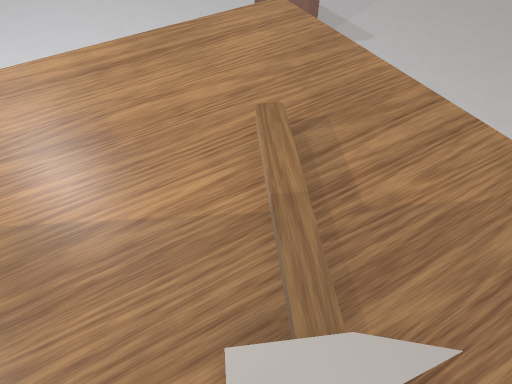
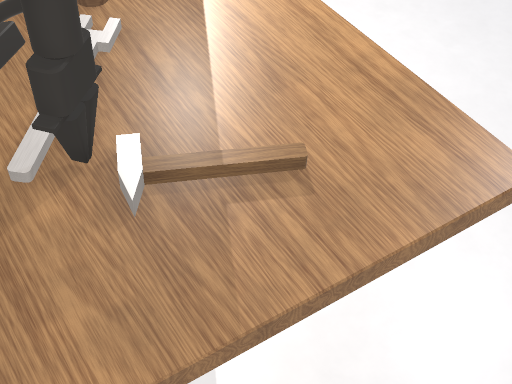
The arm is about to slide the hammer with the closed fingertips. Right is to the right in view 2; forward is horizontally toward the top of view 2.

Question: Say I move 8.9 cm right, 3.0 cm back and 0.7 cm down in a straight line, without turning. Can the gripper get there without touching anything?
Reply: No.
